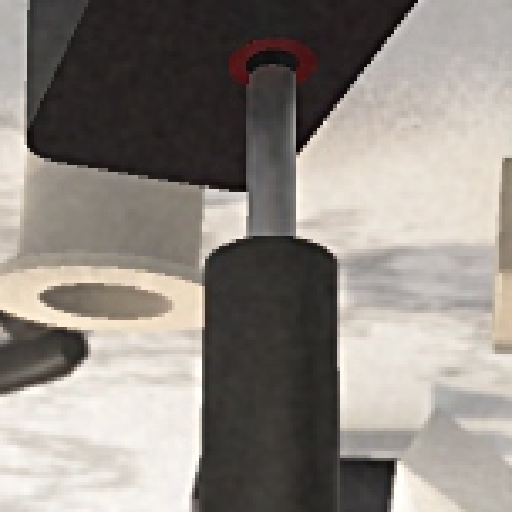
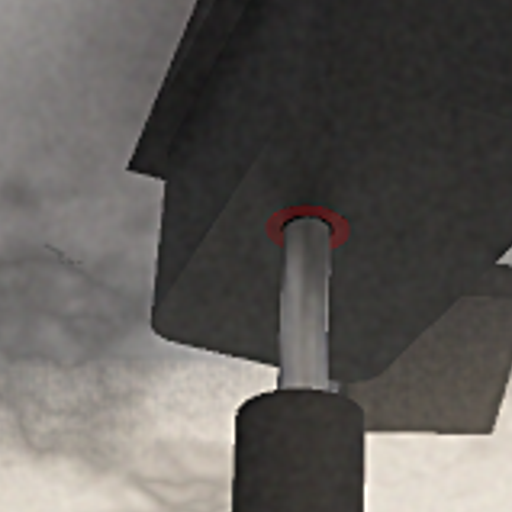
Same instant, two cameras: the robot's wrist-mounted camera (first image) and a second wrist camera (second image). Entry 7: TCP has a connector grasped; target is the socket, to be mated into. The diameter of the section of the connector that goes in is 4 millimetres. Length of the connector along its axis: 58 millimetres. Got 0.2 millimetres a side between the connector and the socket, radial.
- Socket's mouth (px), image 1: (272, 64)
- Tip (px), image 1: (272, 72)
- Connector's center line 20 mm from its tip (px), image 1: (271, 290)
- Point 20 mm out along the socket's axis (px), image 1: (279, 282)
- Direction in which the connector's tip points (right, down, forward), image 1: [0.03, -0.95, 0.32]
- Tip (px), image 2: (307, 225)
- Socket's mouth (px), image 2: (307, 229)
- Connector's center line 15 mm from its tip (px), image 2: (301, 385)
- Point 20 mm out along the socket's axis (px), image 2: (291, 442)
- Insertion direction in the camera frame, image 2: [0.09, -0.95, 0.29]
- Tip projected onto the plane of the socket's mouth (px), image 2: (307, 223)
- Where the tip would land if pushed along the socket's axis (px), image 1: (272, 70)
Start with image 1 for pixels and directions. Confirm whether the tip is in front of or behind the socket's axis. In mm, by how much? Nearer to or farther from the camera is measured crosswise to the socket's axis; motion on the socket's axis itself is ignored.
0.9 mm behind
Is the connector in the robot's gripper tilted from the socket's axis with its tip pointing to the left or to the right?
Right
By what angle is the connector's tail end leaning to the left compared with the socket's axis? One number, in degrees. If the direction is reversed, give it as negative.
+2
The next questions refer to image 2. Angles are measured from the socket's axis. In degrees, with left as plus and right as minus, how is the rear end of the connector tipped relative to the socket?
-2°
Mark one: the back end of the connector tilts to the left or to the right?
right
